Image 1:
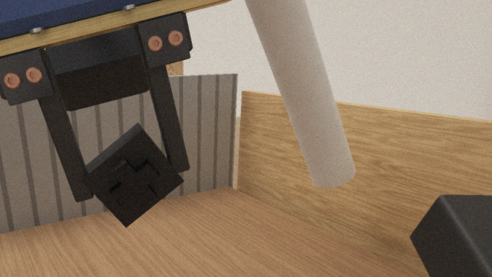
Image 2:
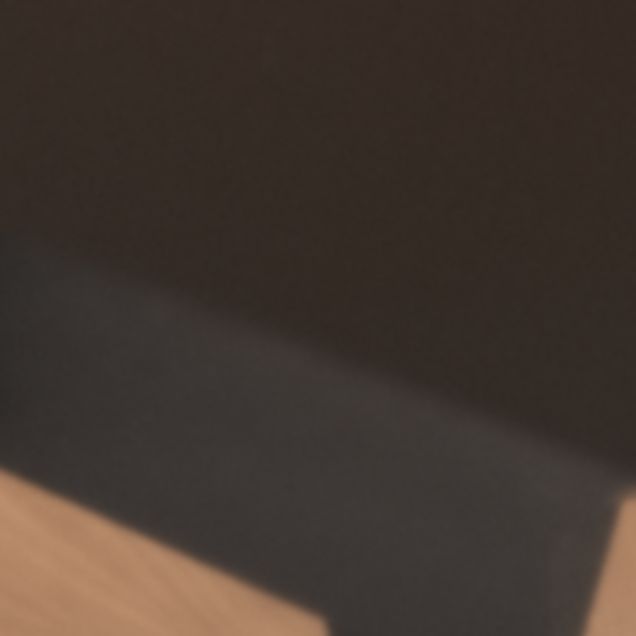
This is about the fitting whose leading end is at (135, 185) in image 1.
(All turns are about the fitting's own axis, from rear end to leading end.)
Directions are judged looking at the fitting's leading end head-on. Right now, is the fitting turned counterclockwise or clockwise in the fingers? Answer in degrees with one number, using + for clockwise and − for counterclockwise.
-23.8
